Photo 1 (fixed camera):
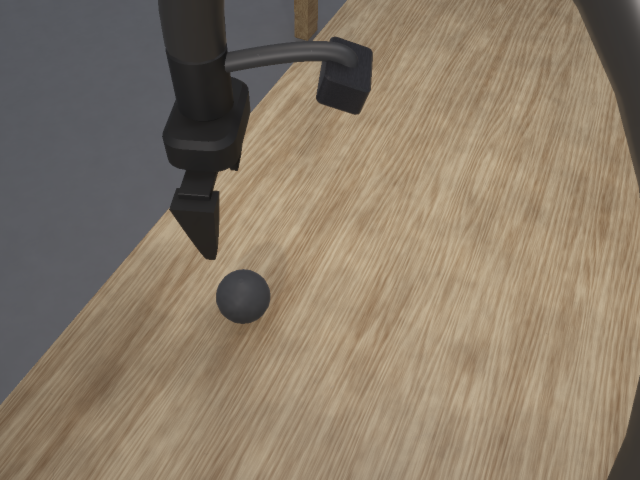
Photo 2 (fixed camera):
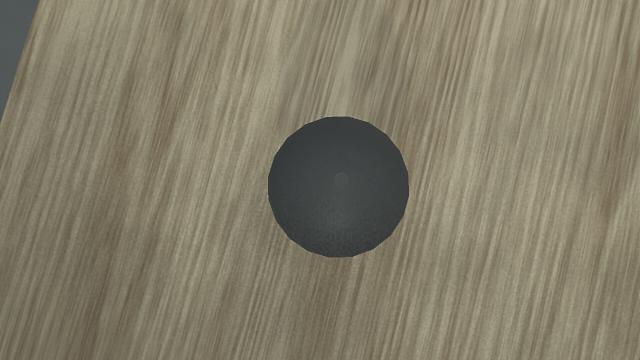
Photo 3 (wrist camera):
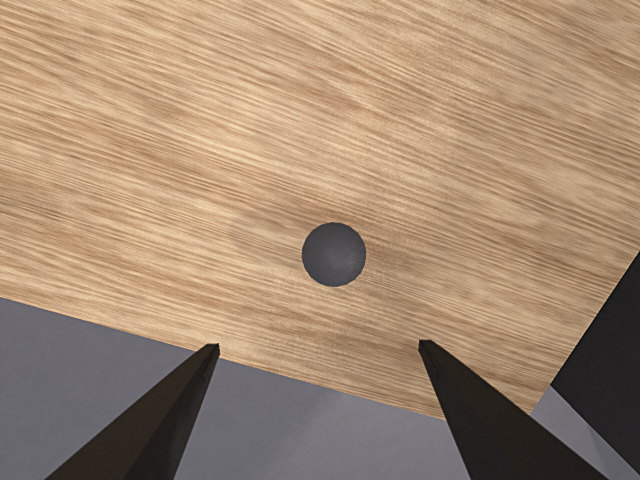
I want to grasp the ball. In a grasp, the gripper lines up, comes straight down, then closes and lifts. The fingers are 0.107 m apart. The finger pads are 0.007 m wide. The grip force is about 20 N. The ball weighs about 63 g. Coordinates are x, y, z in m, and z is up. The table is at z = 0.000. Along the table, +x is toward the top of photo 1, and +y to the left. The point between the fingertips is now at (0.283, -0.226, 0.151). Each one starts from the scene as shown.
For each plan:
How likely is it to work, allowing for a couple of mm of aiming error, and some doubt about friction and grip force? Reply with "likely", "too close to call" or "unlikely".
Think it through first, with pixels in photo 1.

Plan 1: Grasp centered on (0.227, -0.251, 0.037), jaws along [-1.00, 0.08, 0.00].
Open fingertips: (246, 373) and (262, 283)
Their height above the table: 0.037 m
Way in: a finger hits the ball at (259, 276).
Answer: unlikely

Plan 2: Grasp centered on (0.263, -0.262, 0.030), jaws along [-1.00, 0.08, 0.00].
Open fingertips: (260, 344) and (274, 261)
Their height above the table: 0.030 m
Way in: clear.
The fingers overlap it by 0.016 m from their tips.
They meet a corner or a slope.
That's too steep for friction to hold.
Answer: unlikely

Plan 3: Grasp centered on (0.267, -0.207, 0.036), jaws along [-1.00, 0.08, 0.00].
Open fingertips: (206, 337) and (226, 254)
Their height above the table: 0.036 m
Way in: clear.
The fingers overlap it by 0.011 m from their tips.
They meet a corner or a slope.
That's too steep for friction to hold.
Answer: unlikely

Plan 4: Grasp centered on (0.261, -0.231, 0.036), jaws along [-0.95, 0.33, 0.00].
Open fingertips: (216, 340) and (258, 260)
Their height above the table: 0.036 m
Way in: clear.
The fingers overlap it by 0.022 m from their tips.
Width at the pads: 0.056 m
Once gripped, the pads press on it about 10° from head-on.
Weight: about 63 g
Center of mass: (243, 296), 0.002 m horizontally from the middle of where it's gripped
The pads can hold that.
Answer: likely

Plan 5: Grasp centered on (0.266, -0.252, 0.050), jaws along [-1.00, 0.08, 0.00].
Open fingertips: (250, 331) and (265, 247)
Their height above the table: 0.050 m
Way in: clear.
The fingers overlap it by 0.005 m from their tips.
They meet a corner or a slope.
That's too steep for friction to hold.
Answer: unlikely

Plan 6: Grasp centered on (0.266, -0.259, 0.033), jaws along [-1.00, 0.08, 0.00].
Open fingertips: (258, 339) and (272, 256)
Their height above the table: 0.033 m
Way in: clear.
The fingers overlap it by 0.016 m from their tips.
They meet a corner or a slope.
That's too steep for friction to hold.
Answer: unlikely
